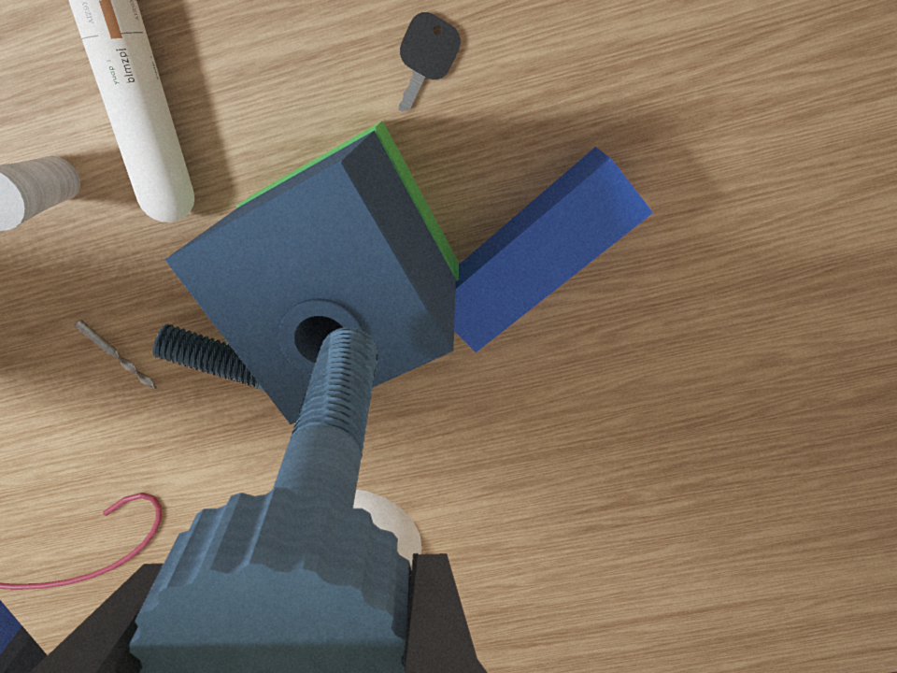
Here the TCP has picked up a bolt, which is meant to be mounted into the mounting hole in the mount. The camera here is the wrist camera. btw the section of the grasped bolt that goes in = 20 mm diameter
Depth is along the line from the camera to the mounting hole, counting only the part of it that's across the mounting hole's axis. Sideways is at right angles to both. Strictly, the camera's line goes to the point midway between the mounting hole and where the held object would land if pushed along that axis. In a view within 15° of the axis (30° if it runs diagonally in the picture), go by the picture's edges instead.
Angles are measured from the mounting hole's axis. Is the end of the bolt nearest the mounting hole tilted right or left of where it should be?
left

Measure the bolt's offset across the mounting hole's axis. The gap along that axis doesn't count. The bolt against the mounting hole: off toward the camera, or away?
toward the camera

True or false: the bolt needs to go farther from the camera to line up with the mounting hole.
True

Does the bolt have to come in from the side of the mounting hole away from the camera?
No

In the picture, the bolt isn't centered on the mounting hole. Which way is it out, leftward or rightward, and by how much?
Rightward, 11 mm

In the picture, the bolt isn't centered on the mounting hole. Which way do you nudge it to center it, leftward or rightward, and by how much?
Leftward, 11 mm

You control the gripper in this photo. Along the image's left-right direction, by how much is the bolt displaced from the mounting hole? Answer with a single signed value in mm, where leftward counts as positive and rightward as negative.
-11 mm
